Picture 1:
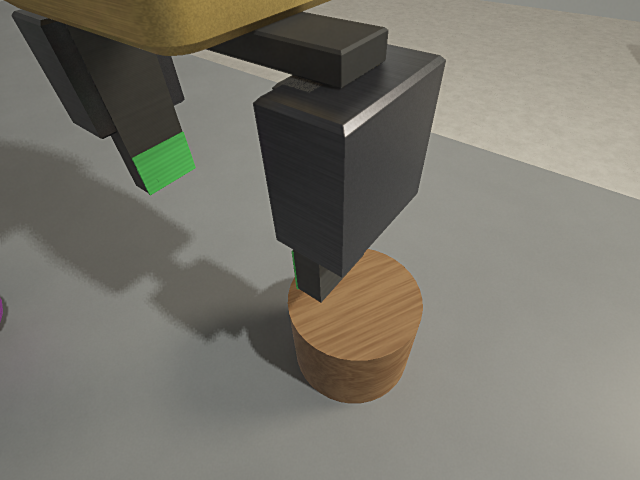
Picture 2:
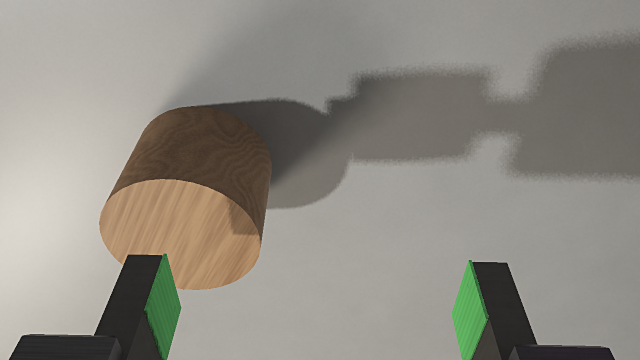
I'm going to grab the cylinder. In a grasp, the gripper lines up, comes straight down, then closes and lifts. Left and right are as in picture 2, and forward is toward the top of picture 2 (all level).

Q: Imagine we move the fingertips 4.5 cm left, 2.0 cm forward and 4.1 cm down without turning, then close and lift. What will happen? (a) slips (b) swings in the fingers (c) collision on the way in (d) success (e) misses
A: a

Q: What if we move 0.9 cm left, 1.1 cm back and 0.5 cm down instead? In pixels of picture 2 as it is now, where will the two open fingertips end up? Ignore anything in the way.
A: [155, 293] and [417, 298]

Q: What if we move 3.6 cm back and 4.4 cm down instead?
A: [220, 251] and [417, 255]
